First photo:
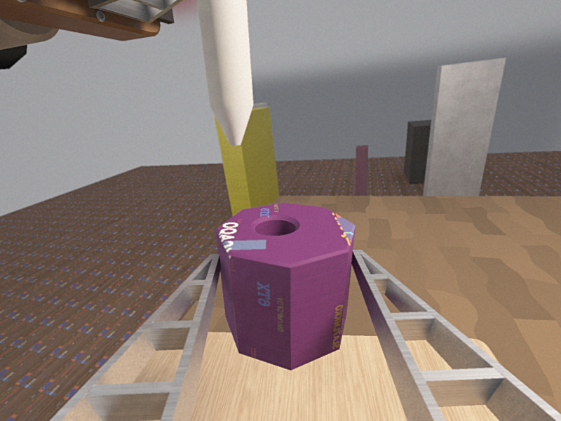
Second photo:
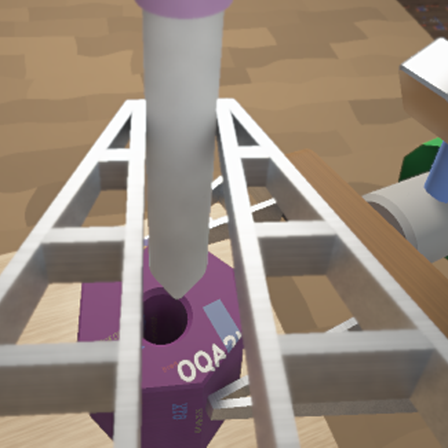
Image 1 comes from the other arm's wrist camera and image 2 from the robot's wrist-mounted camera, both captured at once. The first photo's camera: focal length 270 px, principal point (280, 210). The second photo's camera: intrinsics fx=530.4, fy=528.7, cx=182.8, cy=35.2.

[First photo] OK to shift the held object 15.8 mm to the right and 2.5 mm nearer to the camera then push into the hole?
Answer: Yes. It's already straight, so go ahead.
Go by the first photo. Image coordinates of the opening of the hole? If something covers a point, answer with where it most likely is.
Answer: (275, 224)
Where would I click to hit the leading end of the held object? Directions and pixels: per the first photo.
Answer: (235, 144)
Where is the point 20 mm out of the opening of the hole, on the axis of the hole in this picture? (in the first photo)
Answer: (274, 183)
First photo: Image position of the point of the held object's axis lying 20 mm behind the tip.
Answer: (230, 92)
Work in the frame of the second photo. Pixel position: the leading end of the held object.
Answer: (177, 292)
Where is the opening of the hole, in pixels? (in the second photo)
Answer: (161, 315)
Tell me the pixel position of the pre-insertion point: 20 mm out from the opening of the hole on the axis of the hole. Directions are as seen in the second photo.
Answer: (160, 281)
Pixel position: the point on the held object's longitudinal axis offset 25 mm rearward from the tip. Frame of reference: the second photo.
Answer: (178, 239)
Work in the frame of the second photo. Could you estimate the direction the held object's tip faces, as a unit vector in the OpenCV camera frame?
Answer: [-0.02, 0.85, 0.52]
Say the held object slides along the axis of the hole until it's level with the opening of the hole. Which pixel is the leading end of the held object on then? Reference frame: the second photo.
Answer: (177, 357)
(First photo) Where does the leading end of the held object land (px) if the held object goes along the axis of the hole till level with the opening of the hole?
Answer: (241, 224)
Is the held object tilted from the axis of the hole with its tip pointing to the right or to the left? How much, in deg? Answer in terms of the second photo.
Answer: left, 1 degree
